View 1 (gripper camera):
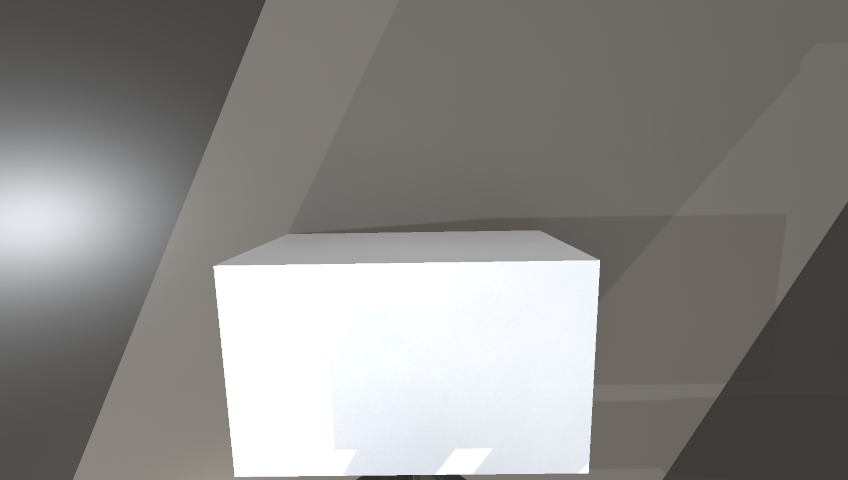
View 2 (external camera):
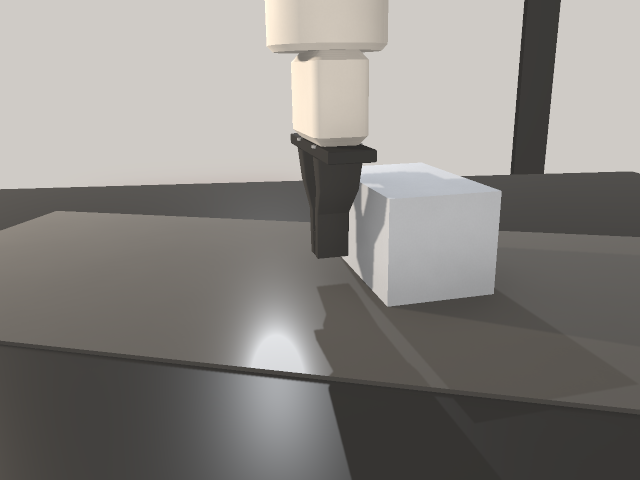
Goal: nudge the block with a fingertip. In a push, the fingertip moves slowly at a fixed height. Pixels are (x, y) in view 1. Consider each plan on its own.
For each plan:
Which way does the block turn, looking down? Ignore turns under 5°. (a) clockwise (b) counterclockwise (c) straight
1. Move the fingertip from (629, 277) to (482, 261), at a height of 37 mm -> b
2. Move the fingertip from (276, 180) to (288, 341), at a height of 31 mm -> b
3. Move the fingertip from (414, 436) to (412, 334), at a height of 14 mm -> c
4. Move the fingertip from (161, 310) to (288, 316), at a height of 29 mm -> c
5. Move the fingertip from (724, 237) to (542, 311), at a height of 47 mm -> c
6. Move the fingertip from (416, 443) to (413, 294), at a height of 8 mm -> c
